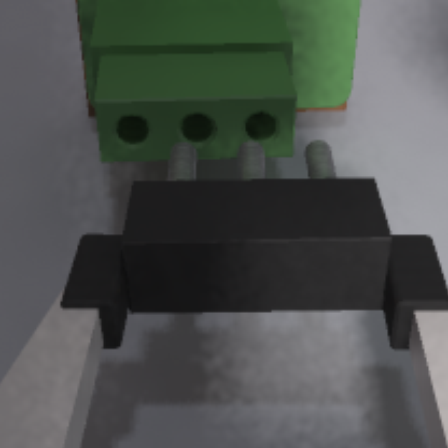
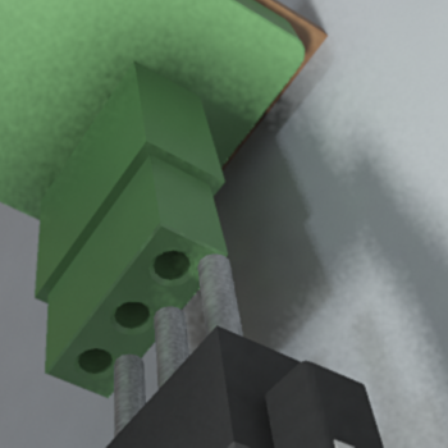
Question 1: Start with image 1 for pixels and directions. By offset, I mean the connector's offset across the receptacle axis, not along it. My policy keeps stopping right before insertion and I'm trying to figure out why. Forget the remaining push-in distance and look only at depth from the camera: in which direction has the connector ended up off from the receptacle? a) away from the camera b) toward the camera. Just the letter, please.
a
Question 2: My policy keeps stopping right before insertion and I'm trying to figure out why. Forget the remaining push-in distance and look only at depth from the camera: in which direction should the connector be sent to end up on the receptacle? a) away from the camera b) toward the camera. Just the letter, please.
b
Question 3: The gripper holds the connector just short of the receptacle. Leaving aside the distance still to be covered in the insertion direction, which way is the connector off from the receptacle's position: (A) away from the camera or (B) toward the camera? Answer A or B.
A
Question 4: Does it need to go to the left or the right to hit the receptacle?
left
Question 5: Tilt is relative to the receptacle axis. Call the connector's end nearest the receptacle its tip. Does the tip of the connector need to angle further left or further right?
Further left
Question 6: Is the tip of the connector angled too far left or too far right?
Too far right
